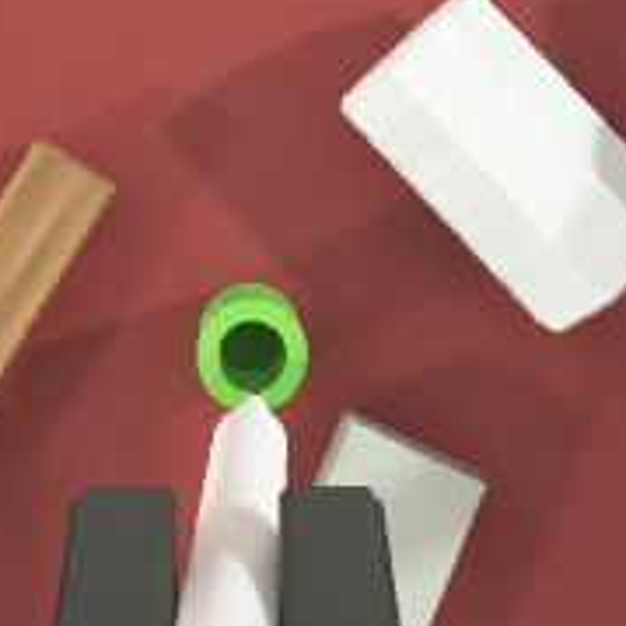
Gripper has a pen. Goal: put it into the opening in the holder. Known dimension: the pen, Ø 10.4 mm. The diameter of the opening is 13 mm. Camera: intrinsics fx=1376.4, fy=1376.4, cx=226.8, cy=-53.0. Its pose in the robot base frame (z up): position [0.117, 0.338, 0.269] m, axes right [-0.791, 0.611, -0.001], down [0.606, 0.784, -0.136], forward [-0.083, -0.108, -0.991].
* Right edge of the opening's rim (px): (287, 356)
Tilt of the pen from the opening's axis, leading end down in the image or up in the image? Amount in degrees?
Up, 7 deg
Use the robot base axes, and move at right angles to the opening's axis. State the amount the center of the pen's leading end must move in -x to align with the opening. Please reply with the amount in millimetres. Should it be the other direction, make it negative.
0.2
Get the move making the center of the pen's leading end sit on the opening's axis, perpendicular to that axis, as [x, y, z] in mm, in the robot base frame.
[-0.2, -0.3, 0.0]
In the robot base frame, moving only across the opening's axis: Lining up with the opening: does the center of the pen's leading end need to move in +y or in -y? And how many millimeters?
-y, 0.3 mm
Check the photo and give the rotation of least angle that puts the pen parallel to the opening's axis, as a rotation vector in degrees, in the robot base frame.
[3, -7, 0]
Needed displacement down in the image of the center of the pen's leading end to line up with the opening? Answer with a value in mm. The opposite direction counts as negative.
-0.4
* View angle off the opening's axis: 9 deg
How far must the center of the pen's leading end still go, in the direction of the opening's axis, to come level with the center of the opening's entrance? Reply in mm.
Unclear from nearly end-on: about 13 to 41 mm. A look from the side would settle it.
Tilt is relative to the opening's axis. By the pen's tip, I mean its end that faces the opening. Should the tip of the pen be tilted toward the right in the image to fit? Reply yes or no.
no
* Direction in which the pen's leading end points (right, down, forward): [0.06, 0.02, 1.00]
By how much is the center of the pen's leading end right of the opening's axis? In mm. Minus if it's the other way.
0.0
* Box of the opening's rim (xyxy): [217, 320, 287, 392]
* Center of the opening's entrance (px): (252, 356)
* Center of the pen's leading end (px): (256, 393)
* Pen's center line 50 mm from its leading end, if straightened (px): (264, 468)
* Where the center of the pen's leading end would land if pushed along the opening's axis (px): (252, 358)
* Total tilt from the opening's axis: 8 deg
